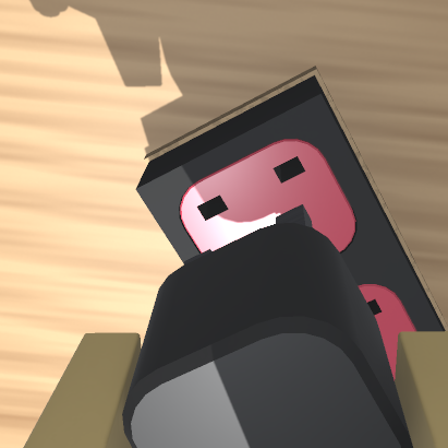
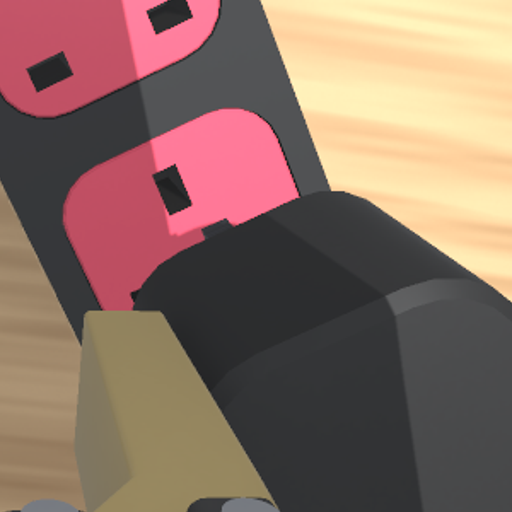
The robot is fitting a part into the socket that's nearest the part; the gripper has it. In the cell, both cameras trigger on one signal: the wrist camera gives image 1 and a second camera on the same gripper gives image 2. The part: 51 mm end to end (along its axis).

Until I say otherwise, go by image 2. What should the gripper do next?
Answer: It's lined up and straight, so slide it straight in.
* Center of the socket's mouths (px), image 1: (268, 219)
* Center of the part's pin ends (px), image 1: (268, 274)
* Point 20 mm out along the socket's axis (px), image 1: (268, 256)
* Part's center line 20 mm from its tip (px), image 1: (268, 327)
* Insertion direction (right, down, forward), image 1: [0.01, -0.35, 0.94]
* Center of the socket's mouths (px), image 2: (187, 226)
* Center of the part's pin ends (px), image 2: (238, 286)
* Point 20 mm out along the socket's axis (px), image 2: (221, 267)
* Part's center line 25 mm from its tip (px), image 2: (300, 360)
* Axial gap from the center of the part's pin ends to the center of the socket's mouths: 28.1 mm
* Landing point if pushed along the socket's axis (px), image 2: (188, 225)
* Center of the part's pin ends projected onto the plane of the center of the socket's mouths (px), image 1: (267, 220)

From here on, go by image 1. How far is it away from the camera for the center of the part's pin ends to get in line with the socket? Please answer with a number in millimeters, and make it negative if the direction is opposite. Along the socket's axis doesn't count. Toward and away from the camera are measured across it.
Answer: -0.1
